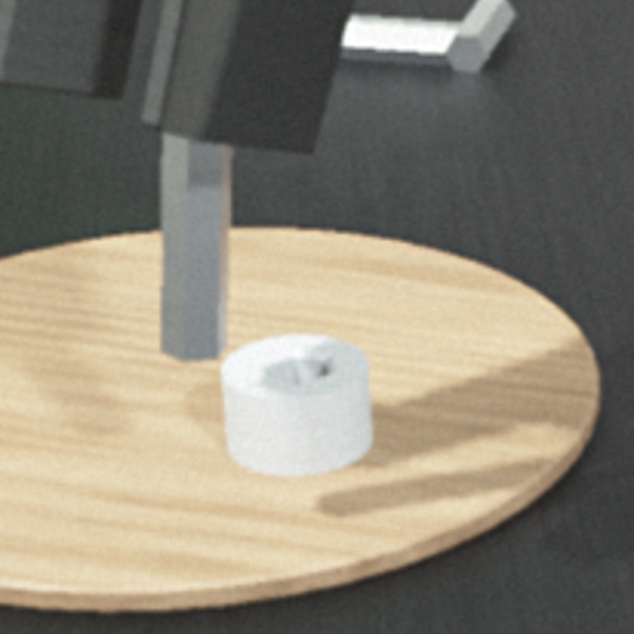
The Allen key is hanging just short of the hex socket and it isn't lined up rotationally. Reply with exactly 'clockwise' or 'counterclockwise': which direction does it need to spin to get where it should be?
counterclockwise
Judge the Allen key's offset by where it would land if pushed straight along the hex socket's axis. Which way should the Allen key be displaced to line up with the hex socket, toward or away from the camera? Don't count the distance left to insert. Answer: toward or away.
away
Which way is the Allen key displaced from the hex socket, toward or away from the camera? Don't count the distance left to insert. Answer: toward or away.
toward
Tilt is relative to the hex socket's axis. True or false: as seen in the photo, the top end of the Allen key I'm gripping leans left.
False
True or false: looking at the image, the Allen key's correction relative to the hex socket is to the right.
True
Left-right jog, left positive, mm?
-8.2 mm
